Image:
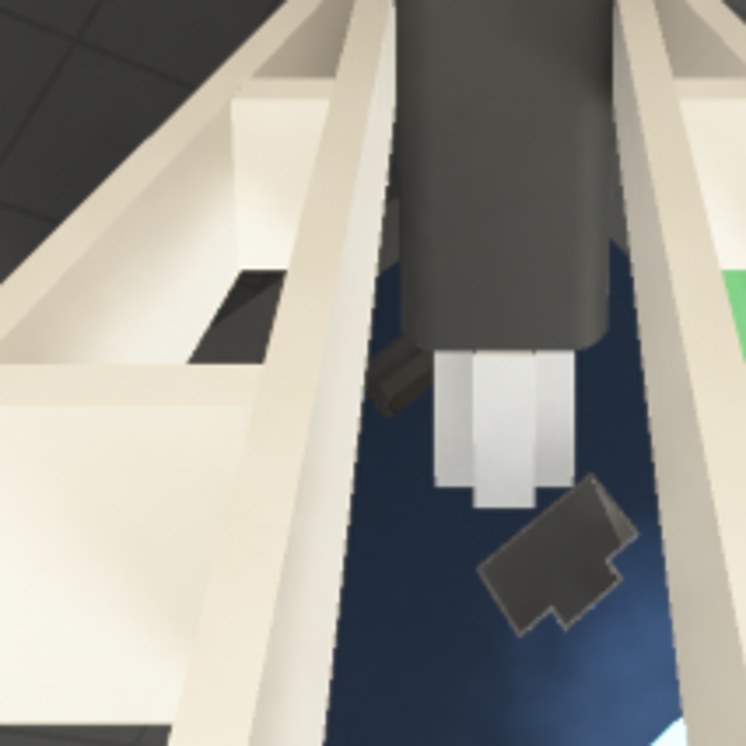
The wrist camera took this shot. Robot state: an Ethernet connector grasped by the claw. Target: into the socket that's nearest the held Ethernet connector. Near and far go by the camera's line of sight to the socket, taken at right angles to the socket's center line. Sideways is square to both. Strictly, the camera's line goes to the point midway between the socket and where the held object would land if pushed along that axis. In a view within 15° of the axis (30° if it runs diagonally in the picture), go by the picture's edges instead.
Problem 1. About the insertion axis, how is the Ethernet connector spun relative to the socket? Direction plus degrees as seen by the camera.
CW 29°
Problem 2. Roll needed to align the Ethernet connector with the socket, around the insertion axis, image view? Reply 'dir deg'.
ccw 29
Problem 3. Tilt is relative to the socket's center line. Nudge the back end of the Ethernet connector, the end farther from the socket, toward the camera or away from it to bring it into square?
Toward the camera
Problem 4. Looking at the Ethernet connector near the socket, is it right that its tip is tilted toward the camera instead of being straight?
Yes
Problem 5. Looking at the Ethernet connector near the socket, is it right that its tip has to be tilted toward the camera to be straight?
No
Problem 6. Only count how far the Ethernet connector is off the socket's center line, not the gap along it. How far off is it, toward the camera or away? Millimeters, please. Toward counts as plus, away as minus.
-3 mm
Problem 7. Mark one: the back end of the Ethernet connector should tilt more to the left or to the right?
left
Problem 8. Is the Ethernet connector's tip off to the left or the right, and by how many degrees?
The left, 21°
